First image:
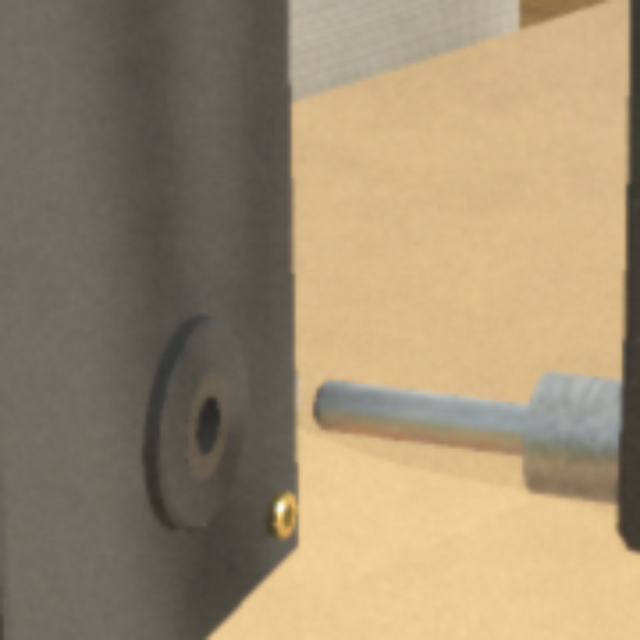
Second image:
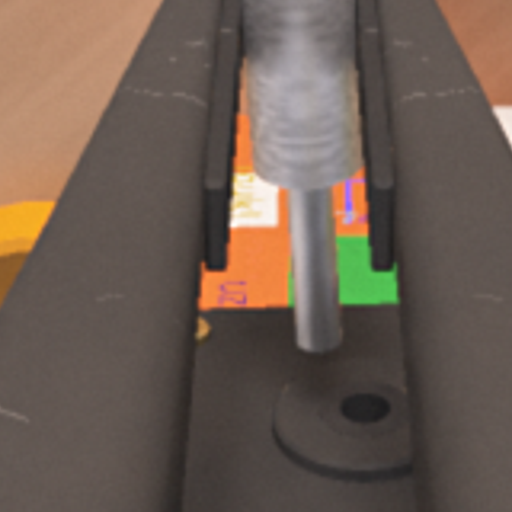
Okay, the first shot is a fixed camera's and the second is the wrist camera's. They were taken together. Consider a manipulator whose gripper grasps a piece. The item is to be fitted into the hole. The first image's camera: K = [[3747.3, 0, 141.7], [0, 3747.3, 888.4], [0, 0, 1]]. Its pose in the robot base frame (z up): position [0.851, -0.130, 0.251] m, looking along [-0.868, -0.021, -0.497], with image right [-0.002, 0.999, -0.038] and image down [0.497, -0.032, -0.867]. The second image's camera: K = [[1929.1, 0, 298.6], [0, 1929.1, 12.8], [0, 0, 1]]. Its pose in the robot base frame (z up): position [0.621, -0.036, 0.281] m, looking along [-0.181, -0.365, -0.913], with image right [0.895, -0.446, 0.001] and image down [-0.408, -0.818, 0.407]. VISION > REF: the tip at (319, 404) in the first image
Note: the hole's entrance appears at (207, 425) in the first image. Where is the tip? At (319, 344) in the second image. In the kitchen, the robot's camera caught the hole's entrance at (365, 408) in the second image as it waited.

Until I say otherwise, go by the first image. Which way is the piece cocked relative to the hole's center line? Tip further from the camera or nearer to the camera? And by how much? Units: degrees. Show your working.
If it were straight, the piece would be seen about 69° from end-on
It's seen about 70° from end-on
Its back end leans 70 - 69 = 1° further from the camera, so its tip points nearer to the camera
Answer: nearer, 1°
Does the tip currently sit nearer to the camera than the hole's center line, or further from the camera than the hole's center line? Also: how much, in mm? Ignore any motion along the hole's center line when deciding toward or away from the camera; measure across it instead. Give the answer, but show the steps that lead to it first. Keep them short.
The first image: tip at (319, 404), hole at (207, 425)
The second image: tip at (319, 344), hole at (365, 408)
Let g be the gap along the axis, d the offset away from the first image's camera, and s the offset downward in the first image
s ≈ -2.9 mm
In the first image it looks 8.3 mm out along the axis: 0.92 g + 0.38 d = 8.3
In the second image it looks -3.8 mm across the axis (right is positive): -0.92 d + 0.4 s = -3.8
Solving: g = 7.8 mm, d = 2.9 mm
Answer: further, 2.9 mm
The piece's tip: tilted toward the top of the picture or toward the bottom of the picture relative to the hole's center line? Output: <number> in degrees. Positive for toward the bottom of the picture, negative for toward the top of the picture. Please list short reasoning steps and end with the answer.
Tip at (319, 404)
20 mm back along its center line: (566, 436)
If it were straight, that would be at (564, 438)
The difference has a component of 2.6 px toward the top of the picture
At about 13.35 px/mm, that's 2.6 / 13.35 = 0.2 mm
Its back end leans asin(0.2 / 20) = 1° that way, so its tip points toward the bottom of the picture
Answer: +1
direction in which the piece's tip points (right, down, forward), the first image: [-0.92, -0.17, 0.36]
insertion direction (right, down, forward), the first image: [-0.91, -0.18, 0.38]
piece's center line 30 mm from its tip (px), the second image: (299, 31)
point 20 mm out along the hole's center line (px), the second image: (360, 213)
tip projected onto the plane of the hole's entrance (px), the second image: (322, 418)
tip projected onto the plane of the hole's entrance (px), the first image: (227, 391)
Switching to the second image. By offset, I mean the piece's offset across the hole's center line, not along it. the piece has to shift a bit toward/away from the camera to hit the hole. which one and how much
away, 1.4 mm
